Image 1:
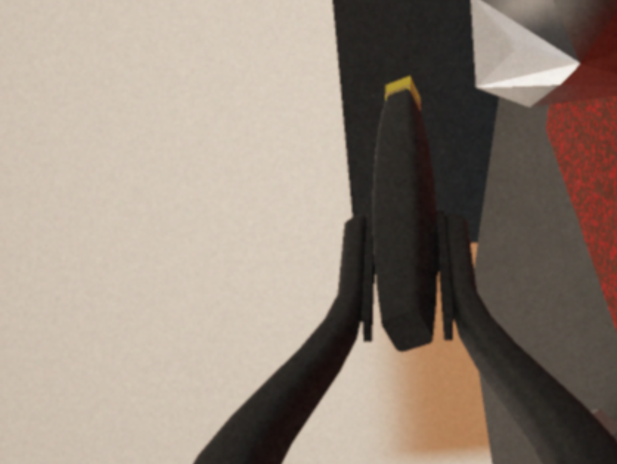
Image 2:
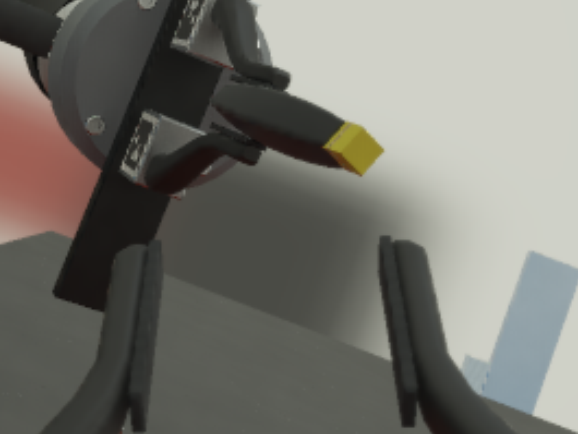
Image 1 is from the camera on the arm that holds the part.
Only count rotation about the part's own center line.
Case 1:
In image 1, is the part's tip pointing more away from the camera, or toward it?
Away
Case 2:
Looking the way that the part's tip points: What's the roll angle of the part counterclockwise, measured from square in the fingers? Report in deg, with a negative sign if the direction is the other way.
22
